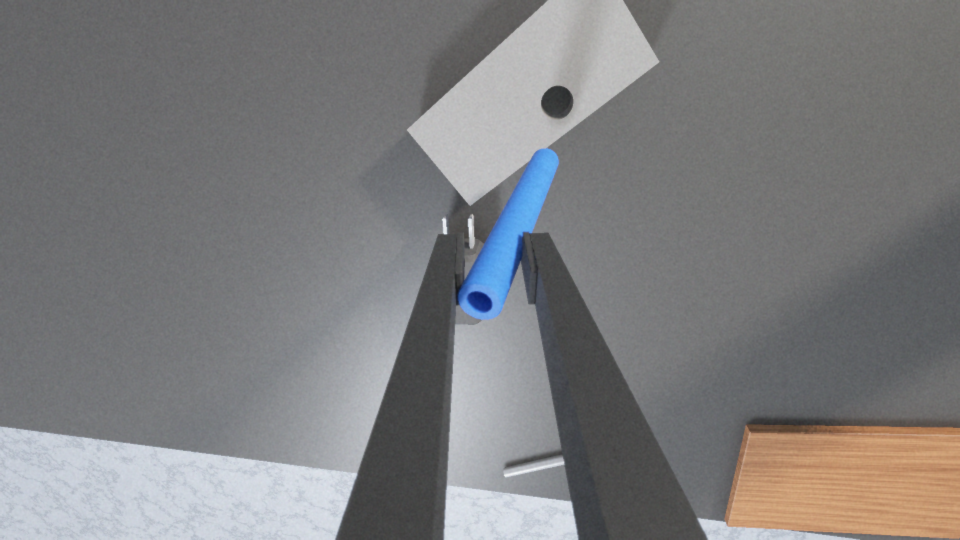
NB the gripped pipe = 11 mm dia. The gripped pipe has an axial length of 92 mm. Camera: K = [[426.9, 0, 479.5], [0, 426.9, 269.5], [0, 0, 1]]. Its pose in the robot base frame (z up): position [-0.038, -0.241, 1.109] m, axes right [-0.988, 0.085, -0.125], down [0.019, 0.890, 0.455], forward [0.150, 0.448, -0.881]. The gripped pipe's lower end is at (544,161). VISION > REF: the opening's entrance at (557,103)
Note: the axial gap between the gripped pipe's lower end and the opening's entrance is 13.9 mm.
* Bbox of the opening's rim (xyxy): [540, 85, 573, 119]
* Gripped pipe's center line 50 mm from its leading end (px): (518,219)
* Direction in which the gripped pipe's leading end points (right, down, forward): [0.28, -0.55, 0.78]
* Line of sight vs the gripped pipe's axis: 22 degrees
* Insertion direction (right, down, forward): [0.13, -0.46, 0.88]
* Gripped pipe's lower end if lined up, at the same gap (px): (558,107)
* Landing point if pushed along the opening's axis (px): (544,154)

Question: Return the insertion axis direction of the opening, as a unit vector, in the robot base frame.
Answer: [0.00, 0.00, -1.00]

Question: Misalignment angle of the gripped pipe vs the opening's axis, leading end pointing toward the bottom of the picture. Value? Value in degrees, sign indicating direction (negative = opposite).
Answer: -8

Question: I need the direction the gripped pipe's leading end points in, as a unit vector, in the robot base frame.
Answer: [-0.17, -0.12, -0.98]

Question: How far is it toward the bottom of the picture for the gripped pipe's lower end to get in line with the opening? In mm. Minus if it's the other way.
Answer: -20.7

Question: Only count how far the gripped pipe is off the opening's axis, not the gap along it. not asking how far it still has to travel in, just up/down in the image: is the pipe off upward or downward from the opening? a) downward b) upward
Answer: a

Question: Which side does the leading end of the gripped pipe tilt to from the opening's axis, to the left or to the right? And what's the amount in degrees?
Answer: Right, 9 degrees

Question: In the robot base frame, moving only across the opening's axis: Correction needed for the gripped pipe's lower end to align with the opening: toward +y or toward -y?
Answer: -y

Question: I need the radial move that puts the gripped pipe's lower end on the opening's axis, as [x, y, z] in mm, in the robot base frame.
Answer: [-5.4, -20.3, 0.0]
